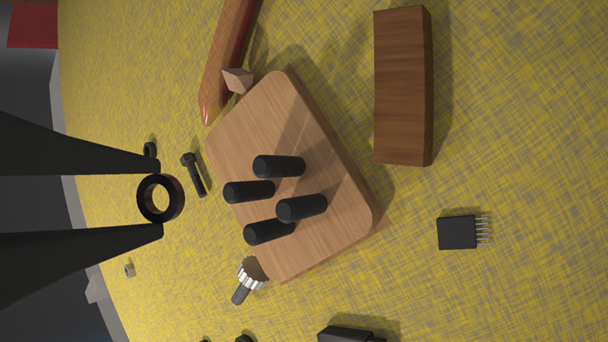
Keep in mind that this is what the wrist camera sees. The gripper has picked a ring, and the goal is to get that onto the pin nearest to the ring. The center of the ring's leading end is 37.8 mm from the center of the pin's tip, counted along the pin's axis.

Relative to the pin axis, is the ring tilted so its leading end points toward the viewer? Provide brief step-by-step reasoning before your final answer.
Leading end at (164, 197)
10 mm back along its center line: (152, 199)
If it were straight, that would be at (145, 198)
The difference has a component of 5.4 px toward the viewer
At about 1.26 px/mm, that's 5.4 / 1.26 = 4.3 mm
Its back end leans asin(4.3 / 10) = 25° that way, so its leading end points away from the viewer
So: no

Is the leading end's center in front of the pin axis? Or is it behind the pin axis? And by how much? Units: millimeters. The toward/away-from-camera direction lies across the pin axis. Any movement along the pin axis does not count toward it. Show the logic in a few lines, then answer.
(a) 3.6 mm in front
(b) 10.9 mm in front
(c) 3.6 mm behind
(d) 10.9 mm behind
Leading end at (164, 197), pin at (228, 193)
Gap along the axis ≈ 37.8 mm
Pushed straight on, it lands at (223, 191)
Its miss has a component of 5.0 px away from the viewer
Scale that way ≈ 1.38 px/mm
Offset = 5.0 / 1.38 = 3.6 mm
So: c
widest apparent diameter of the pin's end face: 16 px
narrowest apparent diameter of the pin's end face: 11 px
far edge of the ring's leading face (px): (144, 199)
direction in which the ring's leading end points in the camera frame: [0.08, -0.02, 1.00]
